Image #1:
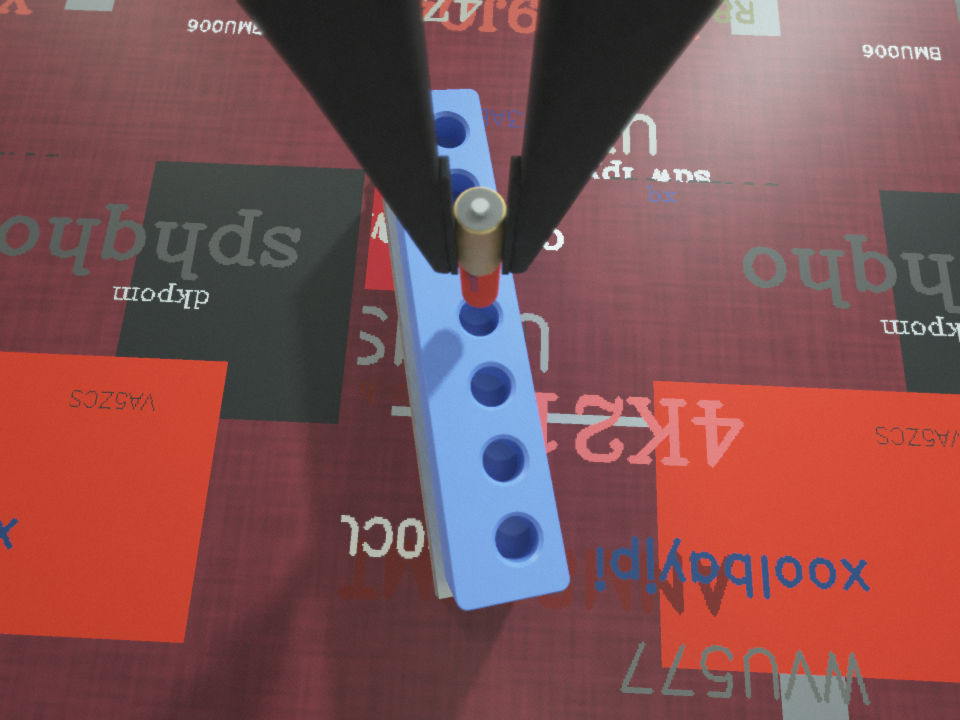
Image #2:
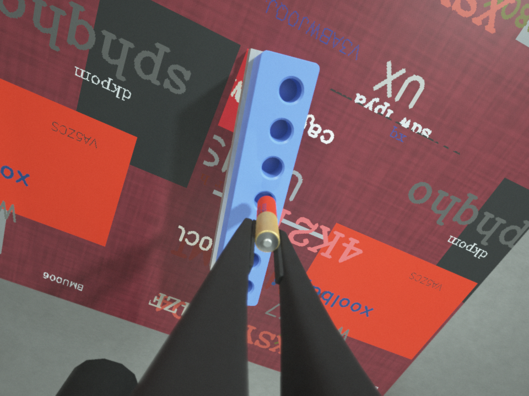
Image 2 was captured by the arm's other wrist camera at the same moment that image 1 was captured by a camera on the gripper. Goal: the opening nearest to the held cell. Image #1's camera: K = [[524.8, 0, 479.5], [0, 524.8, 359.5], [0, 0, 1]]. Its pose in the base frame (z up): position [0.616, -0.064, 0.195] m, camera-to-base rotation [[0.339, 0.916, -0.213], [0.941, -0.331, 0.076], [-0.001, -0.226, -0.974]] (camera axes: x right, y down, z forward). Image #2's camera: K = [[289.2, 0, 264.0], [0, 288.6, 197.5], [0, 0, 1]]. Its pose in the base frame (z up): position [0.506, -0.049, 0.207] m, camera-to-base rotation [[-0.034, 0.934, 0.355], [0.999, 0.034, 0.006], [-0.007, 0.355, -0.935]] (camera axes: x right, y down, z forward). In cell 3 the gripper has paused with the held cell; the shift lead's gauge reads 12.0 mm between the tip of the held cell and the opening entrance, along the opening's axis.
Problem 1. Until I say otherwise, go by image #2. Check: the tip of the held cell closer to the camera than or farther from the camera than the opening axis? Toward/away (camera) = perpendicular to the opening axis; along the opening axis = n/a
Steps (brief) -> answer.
Image #2: tip at x=266, y=204, opening at x=264, y=201
Image #1: tip at x=479, y=290, opening at x=479, y=315
Let g be the gap along the axis, d the offset away from image #2's camera, and s the offset to the right in image #2
s ≈ 0.9 mm
In image #2 it looks 1.7 mm out along the axis: 0.41 g + 0.91 d - 0.01 s = 1.7
In image #1 it looks 6.6 mm out along the axis: 0.35 g - 0.47 d + 0.81 s = 6.6
Solving: g = 12.0 mm, d = -3.5 mm
So: Closer
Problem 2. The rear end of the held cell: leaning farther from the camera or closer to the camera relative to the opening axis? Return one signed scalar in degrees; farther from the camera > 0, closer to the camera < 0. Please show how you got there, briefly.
If it were straight, the held cell would be seen about 25° from end-on
It's seen about 21° from end-on
Its rear end leans 25 - 21 = 4° closer to the camera, so its tip points farther from the camera
So: -4
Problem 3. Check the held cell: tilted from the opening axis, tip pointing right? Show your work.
Tip at x=266, y=204
30 mm back along its center line: x=267, y=227
If it were straight, that would be at x=275, y=229
The difference has a component of 7.0 px left
At about 2.14 px/mm, that's 7.0 / 2.14 = 3.3 mm
Its rear end leans asin(3.3 / 30) = 6° that way, so its tip points right
So: Yes
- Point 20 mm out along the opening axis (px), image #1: x=489, y=291
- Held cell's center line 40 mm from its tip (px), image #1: x=479, y=219
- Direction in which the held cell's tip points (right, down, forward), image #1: [0.00, 0.24, 0.97]
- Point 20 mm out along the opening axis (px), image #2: x=268, y=216
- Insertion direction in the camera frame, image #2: [-0.13, -0.38, 0.92]
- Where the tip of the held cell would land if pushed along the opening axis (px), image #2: x=263, y=196
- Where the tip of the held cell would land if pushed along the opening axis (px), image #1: x=474, y=305
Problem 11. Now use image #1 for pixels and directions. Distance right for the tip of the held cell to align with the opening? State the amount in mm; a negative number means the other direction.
2.6
